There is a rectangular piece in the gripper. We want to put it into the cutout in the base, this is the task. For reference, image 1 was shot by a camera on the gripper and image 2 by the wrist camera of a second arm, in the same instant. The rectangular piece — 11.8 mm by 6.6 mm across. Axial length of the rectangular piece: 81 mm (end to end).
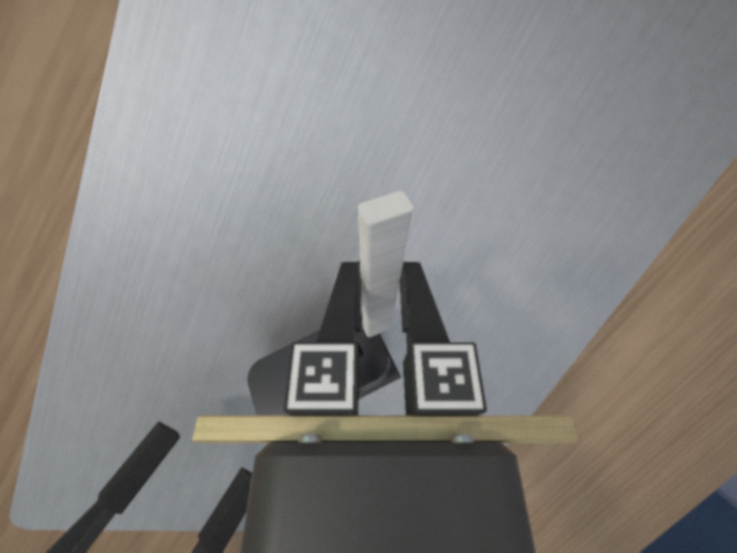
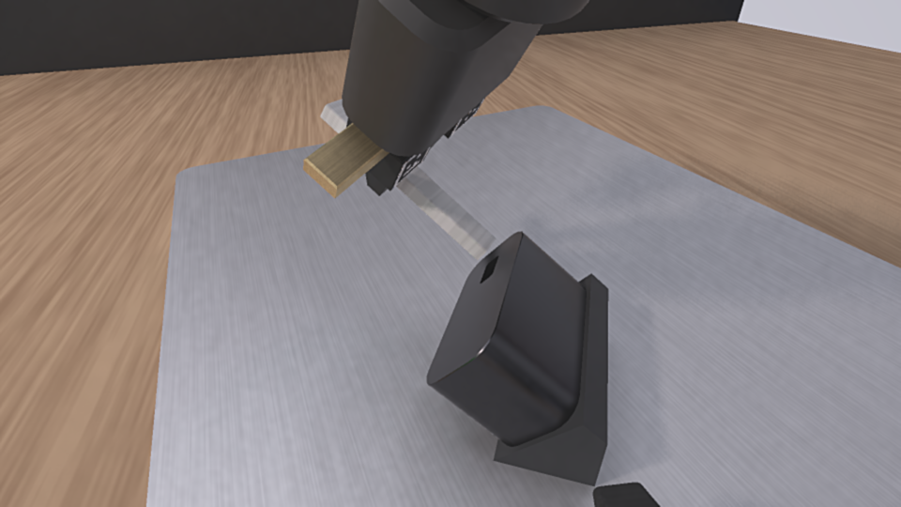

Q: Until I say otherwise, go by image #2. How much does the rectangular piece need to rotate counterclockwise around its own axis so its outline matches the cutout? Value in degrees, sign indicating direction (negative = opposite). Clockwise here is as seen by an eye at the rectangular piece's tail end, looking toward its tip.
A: 2
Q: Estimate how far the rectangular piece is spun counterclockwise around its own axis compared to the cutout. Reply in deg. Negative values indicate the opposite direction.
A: -2
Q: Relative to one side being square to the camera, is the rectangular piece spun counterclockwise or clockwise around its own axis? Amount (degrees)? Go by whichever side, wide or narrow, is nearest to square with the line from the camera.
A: 36 degrees clockwise
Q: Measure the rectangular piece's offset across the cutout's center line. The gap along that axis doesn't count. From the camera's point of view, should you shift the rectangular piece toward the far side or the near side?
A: The near side
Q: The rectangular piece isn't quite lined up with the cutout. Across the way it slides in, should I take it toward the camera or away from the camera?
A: toward
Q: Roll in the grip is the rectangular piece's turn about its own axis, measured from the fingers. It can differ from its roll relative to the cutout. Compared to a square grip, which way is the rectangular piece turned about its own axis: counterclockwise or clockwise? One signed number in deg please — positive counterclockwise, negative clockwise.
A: 23
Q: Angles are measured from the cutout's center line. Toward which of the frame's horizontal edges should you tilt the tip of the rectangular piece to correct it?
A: Toward the top edge
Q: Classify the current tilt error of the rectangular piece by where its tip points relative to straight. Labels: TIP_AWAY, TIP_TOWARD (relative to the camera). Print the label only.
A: TIP_TOWARD
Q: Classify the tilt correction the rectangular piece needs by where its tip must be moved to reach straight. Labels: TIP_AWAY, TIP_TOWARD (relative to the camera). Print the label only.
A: TIP_AWAY
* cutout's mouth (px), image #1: (349, 354)
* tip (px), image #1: (377, 326)
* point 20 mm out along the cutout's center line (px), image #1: (340, 347)
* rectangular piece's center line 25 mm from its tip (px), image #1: (378, 304)
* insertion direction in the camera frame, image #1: [0.11, 0.36, 0.93]
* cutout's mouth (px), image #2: (489, 269)
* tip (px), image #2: (487, 249)
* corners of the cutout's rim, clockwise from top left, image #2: (486, 264), (499, 254), (492, 274), (479, 285)
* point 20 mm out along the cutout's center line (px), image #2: (446, 232)
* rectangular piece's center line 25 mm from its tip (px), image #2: (439, 205)
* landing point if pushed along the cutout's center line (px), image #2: (489, 251)
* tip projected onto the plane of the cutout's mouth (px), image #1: (377, 327)
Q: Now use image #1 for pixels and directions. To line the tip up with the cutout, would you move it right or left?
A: left
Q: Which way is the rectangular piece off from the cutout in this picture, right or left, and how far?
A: Right, 12.8 mm
